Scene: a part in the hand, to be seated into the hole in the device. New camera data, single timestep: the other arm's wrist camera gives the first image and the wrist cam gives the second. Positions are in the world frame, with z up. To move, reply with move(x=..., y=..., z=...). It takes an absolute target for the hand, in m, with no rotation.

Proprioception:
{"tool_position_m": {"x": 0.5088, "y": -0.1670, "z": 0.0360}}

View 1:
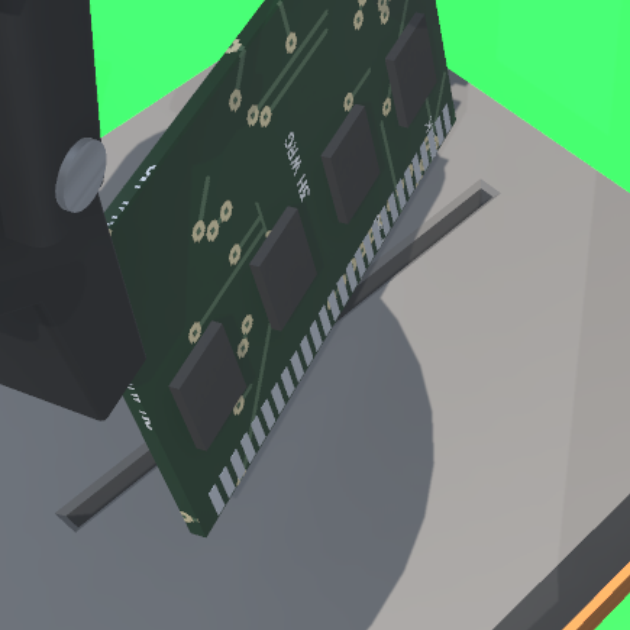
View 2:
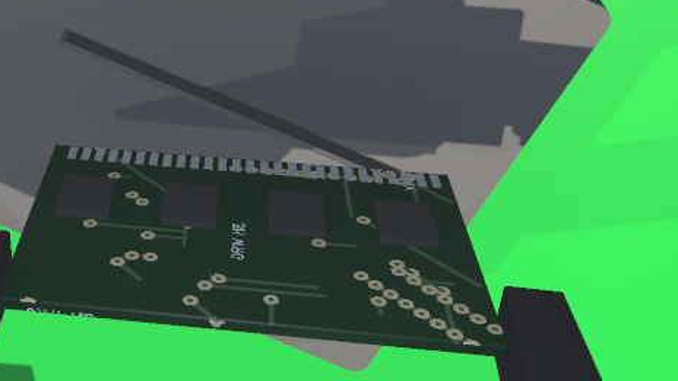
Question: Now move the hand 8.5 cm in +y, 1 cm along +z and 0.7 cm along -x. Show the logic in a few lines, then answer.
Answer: Now at {"x": 0.5088, "y": -0.1670, "z": 0.0360}
Move by {"x": -0.0070, "y": 0.0850, "z": 0.0100}
x: 0.5088 - 0.0070 = 0.5018
y: -0.1670 + 0.0850 = -0.0820
z: 0.0360 + 0.0100 = 0.0460
So: move(x=0.5018, y=-0.0820, z=0.0460)

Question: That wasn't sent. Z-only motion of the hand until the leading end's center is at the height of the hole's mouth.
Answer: move(x=0.5088, y=-0.1670, z=0.0296)
